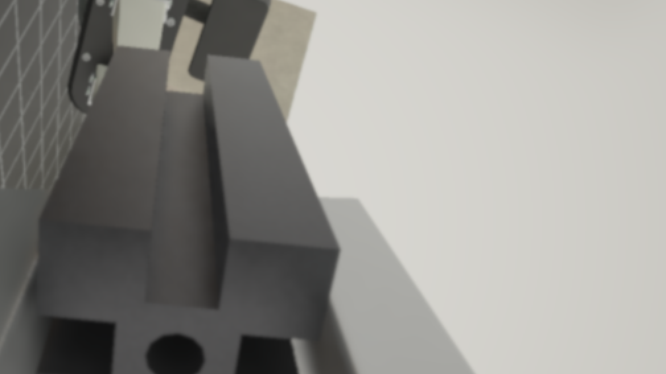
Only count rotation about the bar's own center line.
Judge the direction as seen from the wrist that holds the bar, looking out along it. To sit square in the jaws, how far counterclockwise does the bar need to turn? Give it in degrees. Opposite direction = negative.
5
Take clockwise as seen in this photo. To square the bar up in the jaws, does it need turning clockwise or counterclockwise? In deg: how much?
5° counterclockwise
